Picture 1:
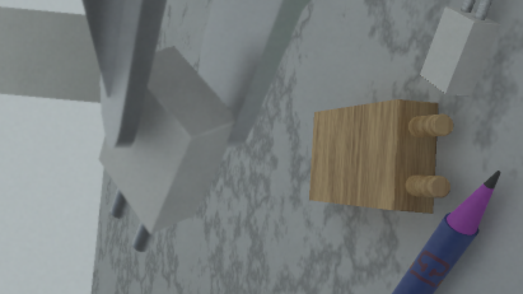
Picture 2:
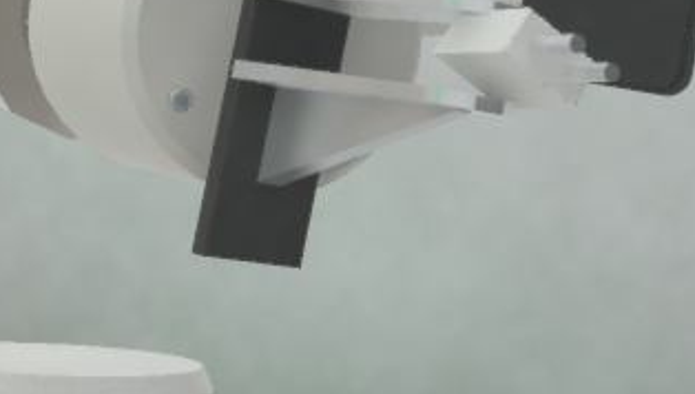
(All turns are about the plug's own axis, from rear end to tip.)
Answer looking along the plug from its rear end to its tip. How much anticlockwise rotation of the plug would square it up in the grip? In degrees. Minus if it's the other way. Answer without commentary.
-25

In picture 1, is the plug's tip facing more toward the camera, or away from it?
Away

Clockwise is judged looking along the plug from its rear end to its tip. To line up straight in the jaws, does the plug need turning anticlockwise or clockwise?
Clockwise
